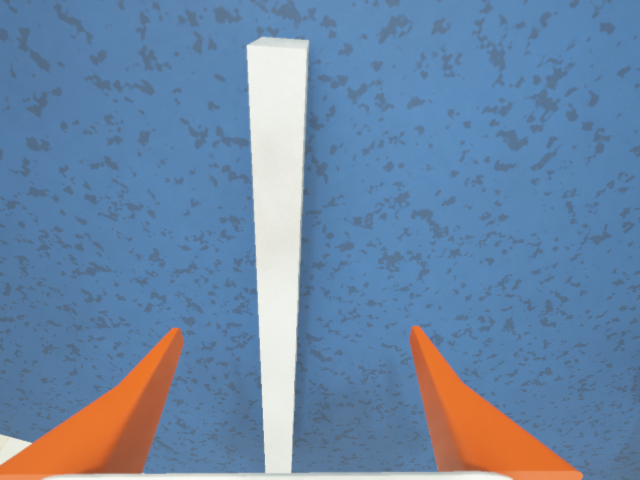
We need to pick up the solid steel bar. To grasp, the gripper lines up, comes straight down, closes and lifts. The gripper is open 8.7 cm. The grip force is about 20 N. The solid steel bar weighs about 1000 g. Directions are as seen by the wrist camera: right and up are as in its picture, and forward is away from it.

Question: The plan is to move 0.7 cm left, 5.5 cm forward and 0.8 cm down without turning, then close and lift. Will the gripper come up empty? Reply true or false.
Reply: false

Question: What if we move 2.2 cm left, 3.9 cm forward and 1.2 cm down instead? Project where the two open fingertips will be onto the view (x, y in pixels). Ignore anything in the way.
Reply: (168, 337) and (345, 336)

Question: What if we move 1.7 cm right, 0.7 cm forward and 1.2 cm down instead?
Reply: (232, 359) and (449, 357)

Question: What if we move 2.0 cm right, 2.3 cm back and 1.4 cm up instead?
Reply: (217, 309) and (492, 307)
